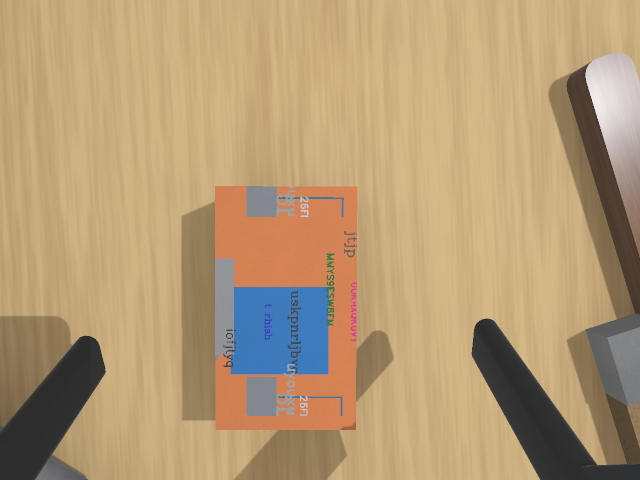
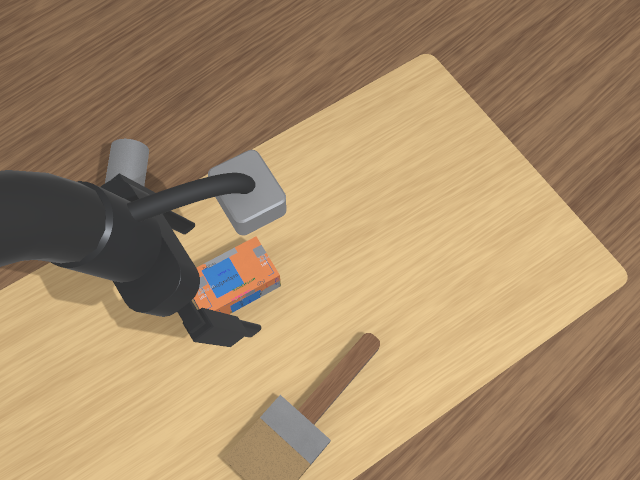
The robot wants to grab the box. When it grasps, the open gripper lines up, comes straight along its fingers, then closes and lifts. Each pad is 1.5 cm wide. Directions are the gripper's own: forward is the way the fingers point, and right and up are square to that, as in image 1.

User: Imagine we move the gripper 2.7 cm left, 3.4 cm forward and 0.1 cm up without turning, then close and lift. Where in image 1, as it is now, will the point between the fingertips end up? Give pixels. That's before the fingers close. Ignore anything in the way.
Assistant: (218, 291)

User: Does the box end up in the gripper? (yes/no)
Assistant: yes
